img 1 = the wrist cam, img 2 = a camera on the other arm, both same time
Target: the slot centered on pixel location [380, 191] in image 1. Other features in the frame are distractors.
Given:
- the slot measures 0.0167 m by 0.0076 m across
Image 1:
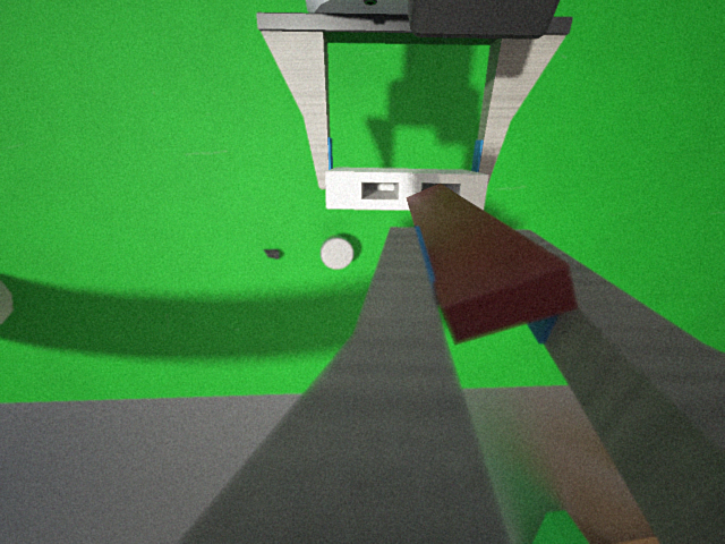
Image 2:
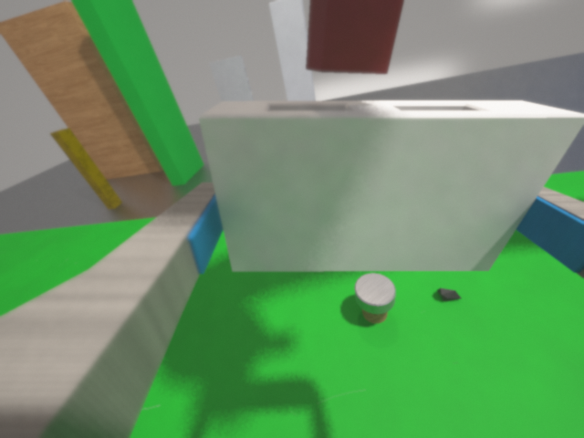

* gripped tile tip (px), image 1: (425, 197)
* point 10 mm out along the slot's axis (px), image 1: (380, 194)
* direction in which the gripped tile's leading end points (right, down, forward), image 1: [0.07, -0.36, 0.93]
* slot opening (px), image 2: (436, 106)
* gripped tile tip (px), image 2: (346, 72)
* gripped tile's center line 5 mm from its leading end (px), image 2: (351, 41)
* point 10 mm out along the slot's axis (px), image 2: (453, 48)
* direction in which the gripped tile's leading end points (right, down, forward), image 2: [-0.05, 0.83, 0.56]
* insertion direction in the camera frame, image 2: [0.00, 0.83, 0.56]
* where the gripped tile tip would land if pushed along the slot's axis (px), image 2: (343, 105)
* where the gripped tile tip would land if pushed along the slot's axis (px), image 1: (423, 195)

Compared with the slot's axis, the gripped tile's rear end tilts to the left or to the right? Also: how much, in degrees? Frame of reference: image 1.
3.1° left

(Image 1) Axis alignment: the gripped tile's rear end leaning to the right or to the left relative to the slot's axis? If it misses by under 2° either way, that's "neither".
left

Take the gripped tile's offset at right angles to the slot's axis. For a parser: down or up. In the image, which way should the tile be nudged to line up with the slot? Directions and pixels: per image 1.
up

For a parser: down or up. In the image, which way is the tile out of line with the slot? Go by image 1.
down

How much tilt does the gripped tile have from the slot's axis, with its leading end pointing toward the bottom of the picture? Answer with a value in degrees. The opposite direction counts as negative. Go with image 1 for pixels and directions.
0.0

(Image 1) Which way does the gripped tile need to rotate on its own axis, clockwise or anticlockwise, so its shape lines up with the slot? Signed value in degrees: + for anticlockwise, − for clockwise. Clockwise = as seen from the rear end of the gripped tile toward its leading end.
-24.2

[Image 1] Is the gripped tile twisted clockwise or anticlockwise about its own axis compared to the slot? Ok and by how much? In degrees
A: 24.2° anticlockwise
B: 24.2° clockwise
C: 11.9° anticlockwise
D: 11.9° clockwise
A

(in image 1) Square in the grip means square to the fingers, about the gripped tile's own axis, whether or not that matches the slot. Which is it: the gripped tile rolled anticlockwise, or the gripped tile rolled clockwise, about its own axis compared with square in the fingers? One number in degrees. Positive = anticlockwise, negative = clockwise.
+24.2
